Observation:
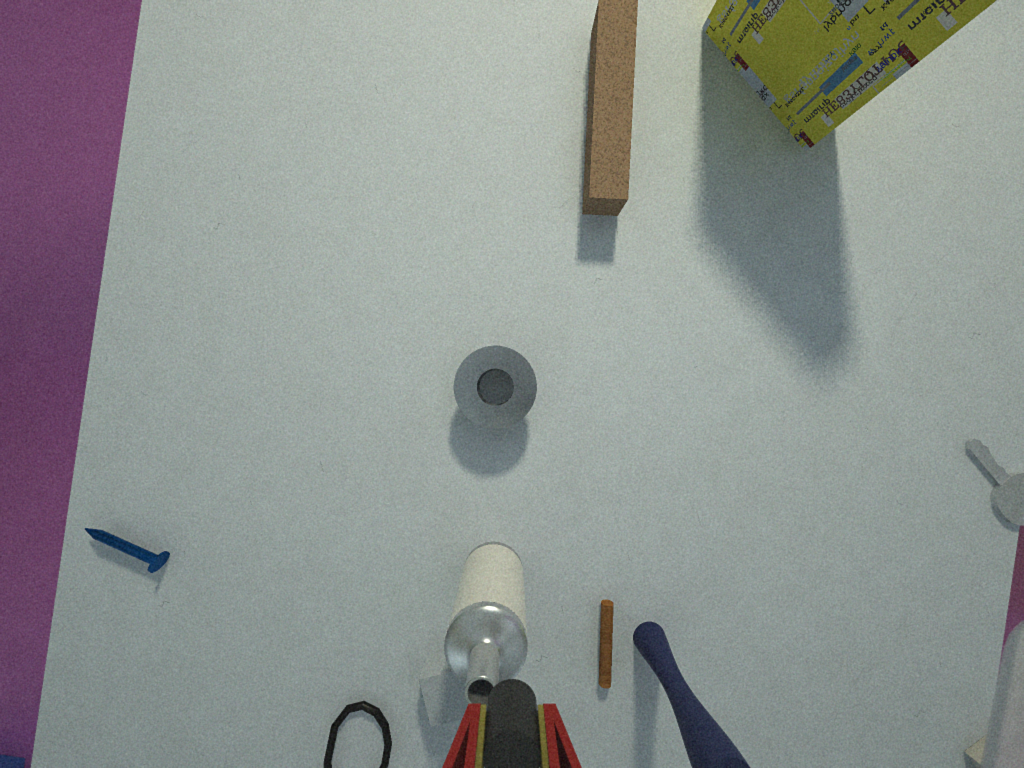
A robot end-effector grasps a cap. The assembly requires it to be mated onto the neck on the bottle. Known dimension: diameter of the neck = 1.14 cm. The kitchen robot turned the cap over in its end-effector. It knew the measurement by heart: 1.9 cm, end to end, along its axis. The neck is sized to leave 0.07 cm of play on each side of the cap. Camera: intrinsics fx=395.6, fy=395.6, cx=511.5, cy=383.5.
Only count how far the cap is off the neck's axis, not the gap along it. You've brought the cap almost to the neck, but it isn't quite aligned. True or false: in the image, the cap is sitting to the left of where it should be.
False

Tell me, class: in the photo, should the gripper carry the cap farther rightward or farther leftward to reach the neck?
It should carry it farther leftward.

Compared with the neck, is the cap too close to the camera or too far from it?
Too close
